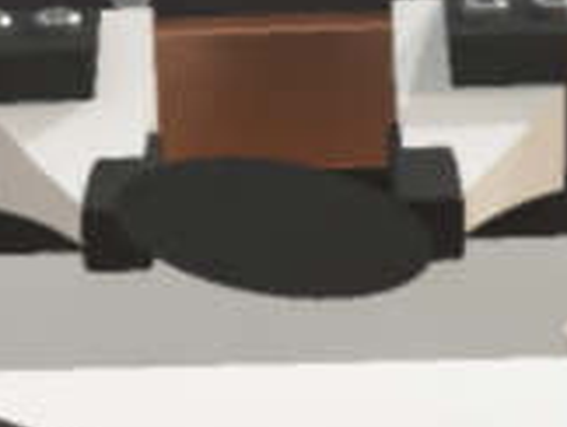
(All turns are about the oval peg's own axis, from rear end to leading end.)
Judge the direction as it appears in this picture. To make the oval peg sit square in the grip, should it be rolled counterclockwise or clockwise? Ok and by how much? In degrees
counterclockwise, 11°
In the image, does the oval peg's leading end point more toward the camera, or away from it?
toward
